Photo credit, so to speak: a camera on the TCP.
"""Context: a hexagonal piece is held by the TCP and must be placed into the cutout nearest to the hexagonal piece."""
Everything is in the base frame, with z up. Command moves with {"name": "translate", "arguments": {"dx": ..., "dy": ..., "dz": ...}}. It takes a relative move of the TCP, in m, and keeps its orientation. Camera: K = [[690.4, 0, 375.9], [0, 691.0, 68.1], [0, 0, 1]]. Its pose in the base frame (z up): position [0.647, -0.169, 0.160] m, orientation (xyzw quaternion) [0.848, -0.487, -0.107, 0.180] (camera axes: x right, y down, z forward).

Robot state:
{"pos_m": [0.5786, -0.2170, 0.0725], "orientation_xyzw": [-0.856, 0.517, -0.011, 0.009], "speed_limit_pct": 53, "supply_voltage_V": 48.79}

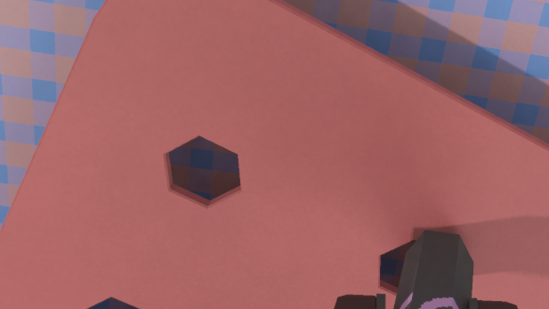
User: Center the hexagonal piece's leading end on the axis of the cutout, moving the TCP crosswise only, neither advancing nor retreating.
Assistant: {"name": "translate", "arguments": {"dx": -0.0062, "dy": 0.0019, "dz": 0.0000}}
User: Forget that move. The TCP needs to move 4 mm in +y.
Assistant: {"name": "translate", "arguments": {"dx": 0.0000, "dy": 0.0040, "dz": 0.0000}}
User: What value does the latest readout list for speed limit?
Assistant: 53%
